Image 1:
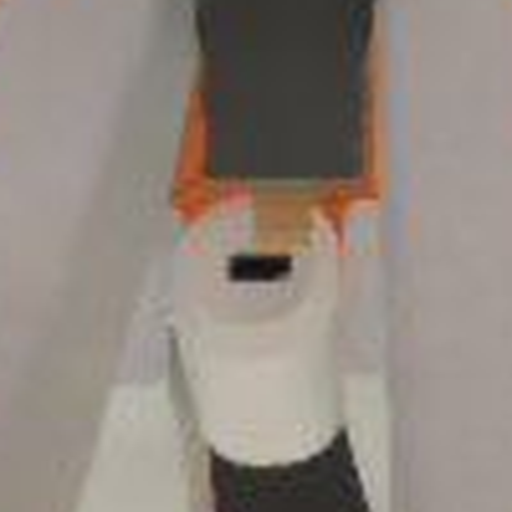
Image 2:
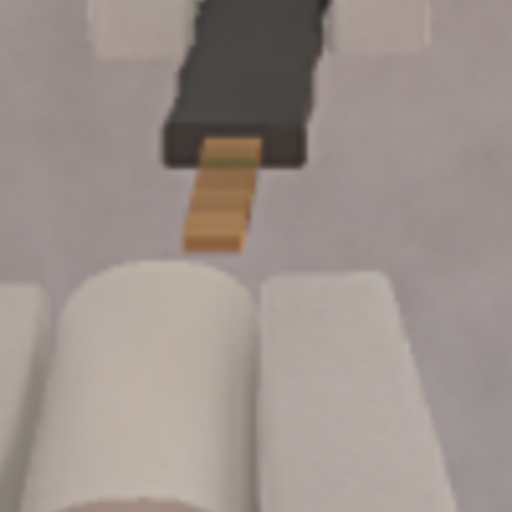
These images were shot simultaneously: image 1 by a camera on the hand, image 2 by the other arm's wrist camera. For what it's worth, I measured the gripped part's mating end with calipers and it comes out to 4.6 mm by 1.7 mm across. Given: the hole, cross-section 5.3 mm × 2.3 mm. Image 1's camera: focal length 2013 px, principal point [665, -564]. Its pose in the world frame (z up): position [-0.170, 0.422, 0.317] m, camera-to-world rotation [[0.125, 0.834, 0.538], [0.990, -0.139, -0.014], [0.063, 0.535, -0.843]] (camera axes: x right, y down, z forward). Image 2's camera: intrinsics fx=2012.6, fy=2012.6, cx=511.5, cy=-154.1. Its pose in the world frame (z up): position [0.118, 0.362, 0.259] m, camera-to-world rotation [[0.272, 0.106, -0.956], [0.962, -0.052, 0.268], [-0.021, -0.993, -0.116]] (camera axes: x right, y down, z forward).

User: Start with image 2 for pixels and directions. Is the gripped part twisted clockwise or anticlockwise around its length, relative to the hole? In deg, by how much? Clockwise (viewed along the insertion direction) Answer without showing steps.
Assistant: 0.0°
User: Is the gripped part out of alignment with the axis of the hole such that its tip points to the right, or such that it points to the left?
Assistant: Left
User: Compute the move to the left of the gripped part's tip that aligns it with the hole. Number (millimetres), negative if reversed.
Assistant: 2.4
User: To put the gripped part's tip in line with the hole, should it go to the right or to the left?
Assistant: Left
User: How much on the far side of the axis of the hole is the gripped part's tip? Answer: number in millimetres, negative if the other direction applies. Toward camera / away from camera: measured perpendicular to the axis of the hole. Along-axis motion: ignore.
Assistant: -1.7
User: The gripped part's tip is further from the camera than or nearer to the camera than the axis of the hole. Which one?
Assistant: Nearer
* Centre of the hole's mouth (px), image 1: [259, 267]
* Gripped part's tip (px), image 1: [282, 237]
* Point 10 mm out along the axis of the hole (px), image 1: [251, 217]
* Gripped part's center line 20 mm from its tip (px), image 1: [283, 125]
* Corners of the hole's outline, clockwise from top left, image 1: [229, 254], [291, 252], [290, 279], [227, 282]
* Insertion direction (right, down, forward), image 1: [-0.07, 0.70, 0.71]
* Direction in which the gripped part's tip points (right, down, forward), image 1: [-0.14, 0.70, 0.70]
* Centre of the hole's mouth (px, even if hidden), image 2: [171, 329]
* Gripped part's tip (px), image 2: [212, 243]
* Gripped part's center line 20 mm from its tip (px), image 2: [239, 121]
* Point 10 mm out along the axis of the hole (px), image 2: [179, 256]
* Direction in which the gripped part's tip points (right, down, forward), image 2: [0.02, 0.34, -0.94]
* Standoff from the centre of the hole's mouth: 9.2 mm
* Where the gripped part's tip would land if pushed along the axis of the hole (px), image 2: [206, 310]
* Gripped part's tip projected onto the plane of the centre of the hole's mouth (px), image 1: [288, 283]
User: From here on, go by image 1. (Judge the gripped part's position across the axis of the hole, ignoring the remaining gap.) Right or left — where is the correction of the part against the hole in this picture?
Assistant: Left
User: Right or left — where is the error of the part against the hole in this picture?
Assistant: Right
